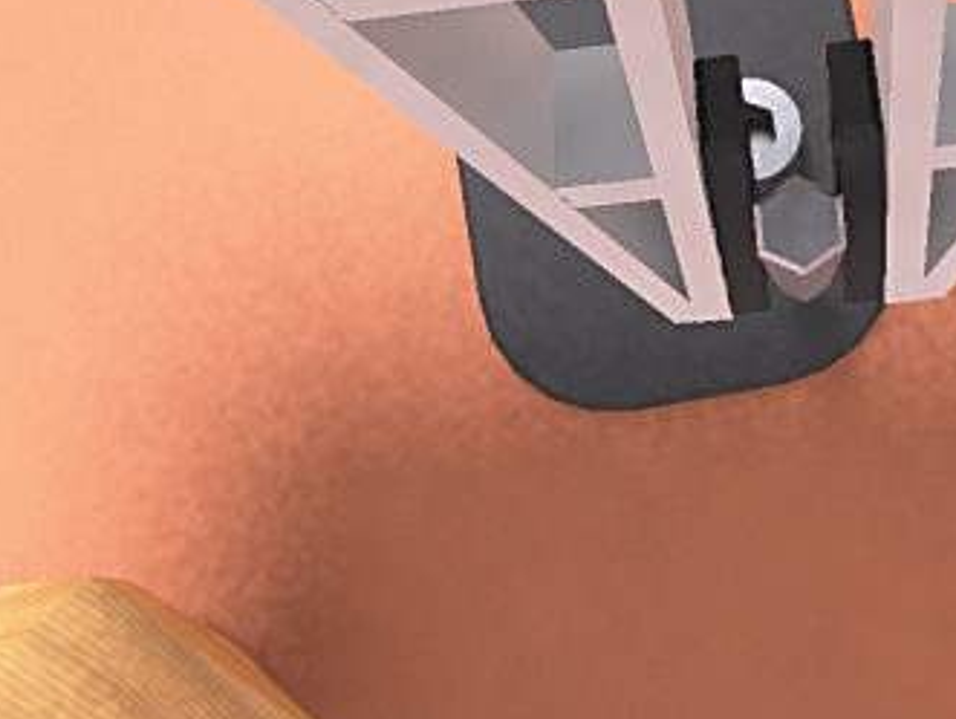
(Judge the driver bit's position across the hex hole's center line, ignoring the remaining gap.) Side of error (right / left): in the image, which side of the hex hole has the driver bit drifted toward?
Right

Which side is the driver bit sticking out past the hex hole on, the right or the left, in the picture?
right

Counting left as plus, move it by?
4 mm

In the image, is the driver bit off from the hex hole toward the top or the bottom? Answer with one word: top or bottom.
bottom

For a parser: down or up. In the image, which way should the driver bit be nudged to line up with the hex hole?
up

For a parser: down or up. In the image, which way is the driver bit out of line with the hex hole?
down

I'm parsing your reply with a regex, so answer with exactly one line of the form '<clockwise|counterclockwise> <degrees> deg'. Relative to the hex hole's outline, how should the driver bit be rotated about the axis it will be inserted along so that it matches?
counterclockwise 5 deg

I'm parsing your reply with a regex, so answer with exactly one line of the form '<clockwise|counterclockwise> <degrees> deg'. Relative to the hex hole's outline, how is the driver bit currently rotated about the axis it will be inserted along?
clockwise 5 deg

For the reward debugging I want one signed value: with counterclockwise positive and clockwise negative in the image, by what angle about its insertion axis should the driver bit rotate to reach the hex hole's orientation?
5°

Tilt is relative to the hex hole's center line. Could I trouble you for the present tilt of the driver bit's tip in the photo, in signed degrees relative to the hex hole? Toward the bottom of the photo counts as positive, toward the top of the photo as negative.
-6°
